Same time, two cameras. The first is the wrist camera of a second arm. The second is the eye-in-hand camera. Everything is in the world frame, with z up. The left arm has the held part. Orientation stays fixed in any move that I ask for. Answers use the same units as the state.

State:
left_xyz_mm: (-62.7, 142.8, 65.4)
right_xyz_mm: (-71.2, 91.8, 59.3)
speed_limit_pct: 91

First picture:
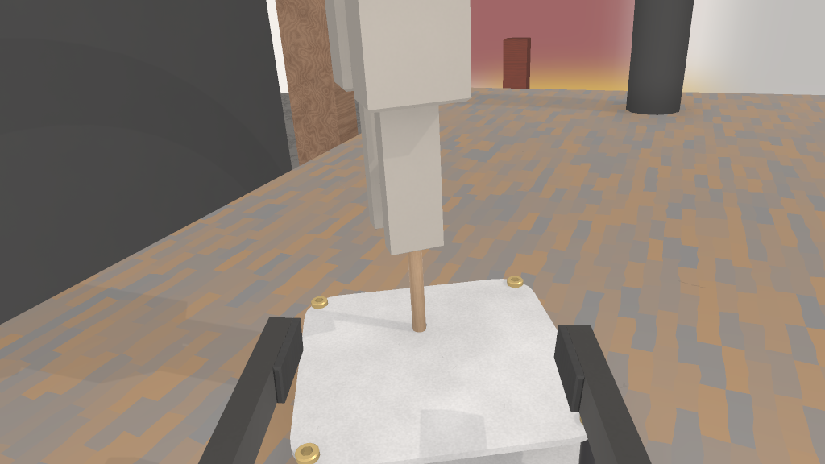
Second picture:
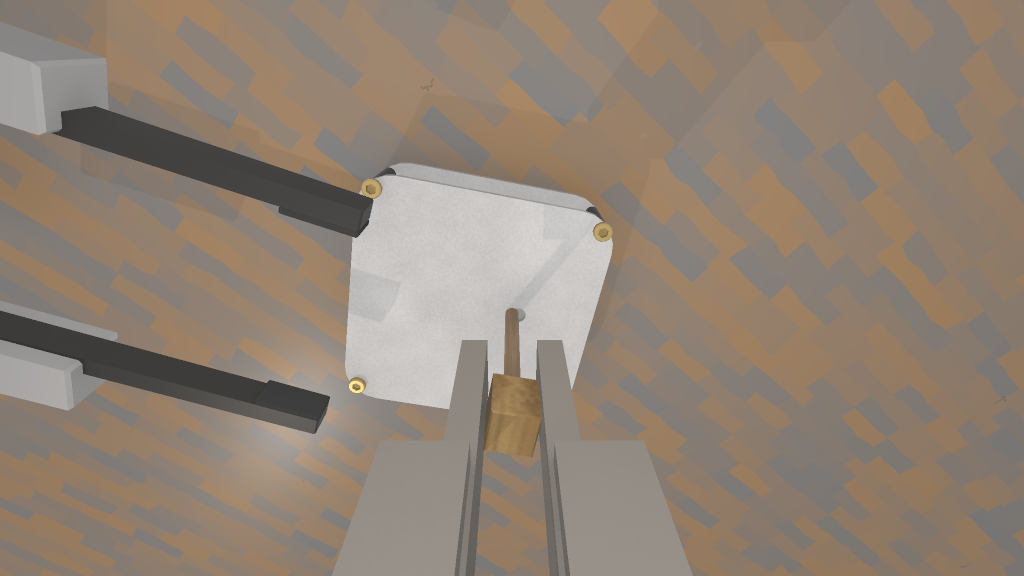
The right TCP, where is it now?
(-71.2, 91.8, 59.3)
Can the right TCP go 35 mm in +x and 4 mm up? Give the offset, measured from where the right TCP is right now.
(35.0, 0.0, 4.0)
